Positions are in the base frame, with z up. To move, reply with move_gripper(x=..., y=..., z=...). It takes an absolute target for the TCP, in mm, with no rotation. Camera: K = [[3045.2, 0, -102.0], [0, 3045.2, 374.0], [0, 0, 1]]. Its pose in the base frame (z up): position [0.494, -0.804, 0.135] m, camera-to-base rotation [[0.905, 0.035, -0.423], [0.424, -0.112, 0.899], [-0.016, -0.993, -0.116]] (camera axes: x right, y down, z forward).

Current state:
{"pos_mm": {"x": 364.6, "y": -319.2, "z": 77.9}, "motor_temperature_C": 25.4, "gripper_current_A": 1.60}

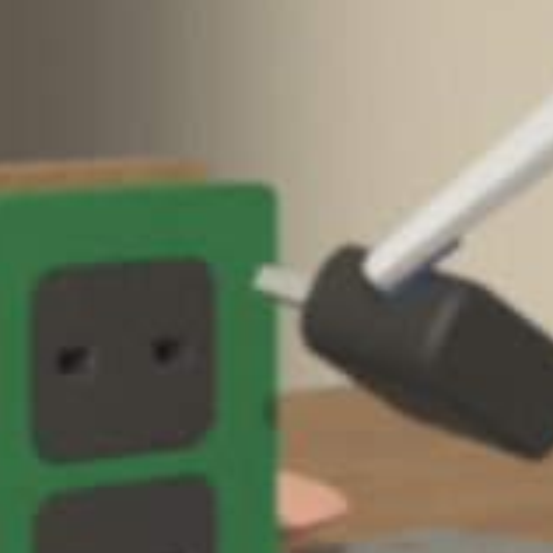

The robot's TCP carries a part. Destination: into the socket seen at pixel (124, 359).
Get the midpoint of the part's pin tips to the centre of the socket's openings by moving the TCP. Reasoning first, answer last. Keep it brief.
Now at {"x": 364.6, "y": -319.2, "z": 77.9}
Move by {"x": -33.5, "y": 2.8, "z": -10.4}
x: 364.6 - 33.5 = 331.1
y: -319.2 + 2.8 = -316.4
z: 77.9 - 10.4 = 67.5
So: move_gripper(x=331.1, y=-316.4, z=67.5)
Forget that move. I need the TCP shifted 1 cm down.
move_gripper(x=364.6, y=-319.2, z=67.9)
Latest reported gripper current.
1.60 A
